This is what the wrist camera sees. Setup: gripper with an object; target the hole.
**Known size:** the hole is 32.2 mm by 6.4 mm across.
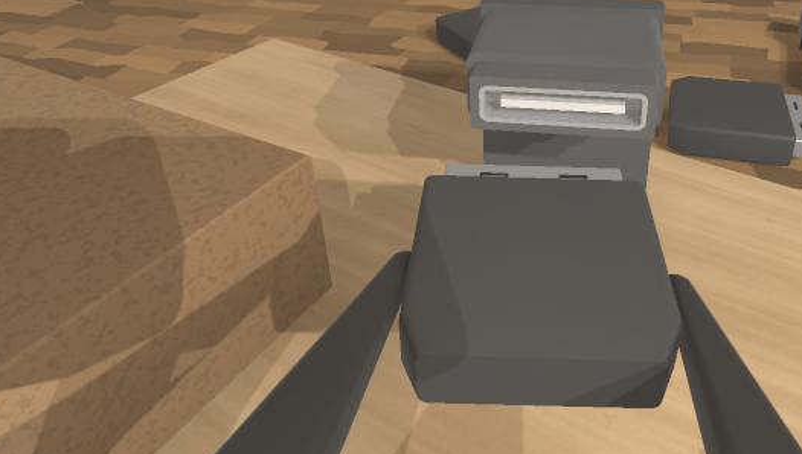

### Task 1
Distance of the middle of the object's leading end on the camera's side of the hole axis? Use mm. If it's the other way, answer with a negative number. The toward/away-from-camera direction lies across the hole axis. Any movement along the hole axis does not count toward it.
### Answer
-5
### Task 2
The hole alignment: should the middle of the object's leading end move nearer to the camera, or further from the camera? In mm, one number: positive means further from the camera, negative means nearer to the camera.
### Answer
-5
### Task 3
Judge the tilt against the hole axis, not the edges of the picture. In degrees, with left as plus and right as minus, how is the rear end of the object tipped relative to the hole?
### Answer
-7°
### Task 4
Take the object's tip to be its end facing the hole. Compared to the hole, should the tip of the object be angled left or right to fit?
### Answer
Right.
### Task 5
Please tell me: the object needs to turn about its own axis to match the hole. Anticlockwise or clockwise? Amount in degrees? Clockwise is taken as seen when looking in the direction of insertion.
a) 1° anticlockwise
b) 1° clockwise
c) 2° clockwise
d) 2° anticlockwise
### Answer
d
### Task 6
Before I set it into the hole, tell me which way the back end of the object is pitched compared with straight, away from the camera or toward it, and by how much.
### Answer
Away from the camera by 2°
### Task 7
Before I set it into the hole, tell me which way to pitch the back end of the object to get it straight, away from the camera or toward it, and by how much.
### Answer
Toward the camera by 2°
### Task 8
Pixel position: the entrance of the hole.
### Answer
(561,108)
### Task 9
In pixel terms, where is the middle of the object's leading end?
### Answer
(532,178)
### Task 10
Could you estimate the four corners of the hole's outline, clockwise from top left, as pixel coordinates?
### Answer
(483,89), (643,98), (640,126), (484,117)
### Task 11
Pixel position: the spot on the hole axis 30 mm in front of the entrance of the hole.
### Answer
(551,193)
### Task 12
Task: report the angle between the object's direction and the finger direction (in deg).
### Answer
15
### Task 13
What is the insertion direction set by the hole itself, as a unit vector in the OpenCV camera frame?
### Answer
[0.13, -0.46, 0.88]
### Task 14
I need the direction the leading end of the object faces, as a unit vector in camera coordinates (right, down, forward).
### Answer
[0.01, -0.50, 0.87]
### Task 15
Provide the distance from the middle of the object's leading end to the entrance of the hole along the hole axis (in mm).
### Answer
19
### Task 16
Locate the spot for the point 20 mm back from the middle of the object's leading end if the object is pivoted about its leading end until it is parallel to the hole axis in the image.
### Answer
(520,250)
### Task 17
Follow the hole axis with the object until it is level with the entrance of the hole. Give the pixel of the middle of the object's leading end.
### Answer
(541,127)
